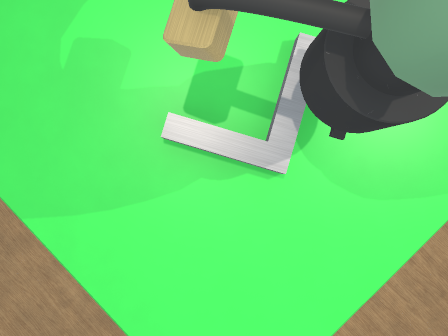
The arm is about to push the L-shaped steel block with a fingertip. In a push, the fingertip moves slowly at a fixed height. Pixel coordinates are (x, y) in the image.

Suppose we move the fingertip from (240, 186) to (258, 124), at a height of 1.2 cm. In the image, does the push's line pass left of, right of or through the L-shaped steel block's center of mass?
Through it

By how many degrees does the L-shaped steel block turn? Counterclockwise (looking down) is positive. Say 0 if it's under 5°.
0
